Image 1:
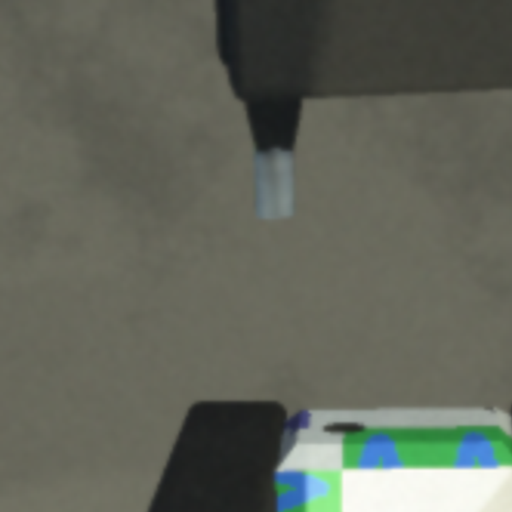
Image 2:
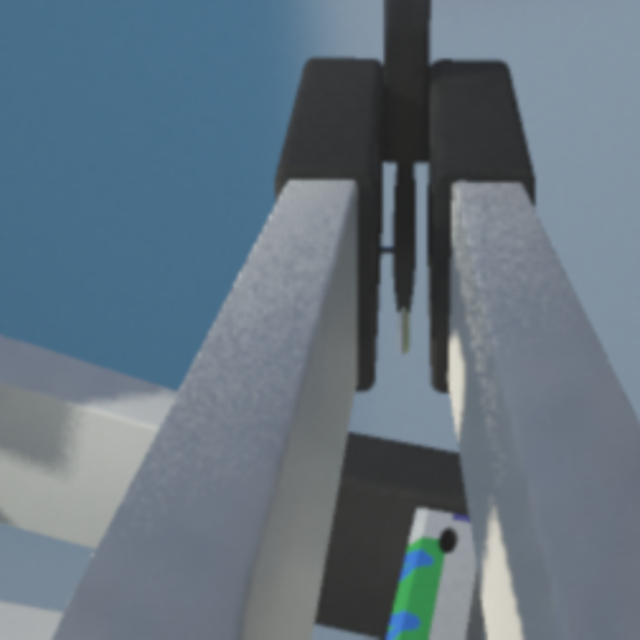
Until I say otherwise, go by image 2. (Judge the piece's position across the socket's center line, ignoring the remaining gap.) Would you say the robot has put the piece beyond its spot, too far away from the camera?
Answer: Yes
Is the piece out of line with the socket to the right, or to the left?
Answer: left
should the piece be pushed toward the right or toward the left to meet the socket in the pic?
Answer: toward the right
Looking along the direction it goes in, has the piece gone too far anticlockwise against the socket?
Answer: Yes
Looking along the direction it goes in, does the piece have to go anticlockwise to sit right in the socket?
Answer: No
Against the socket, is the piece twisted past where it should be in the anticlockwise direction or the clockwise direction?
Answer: anticlockwise
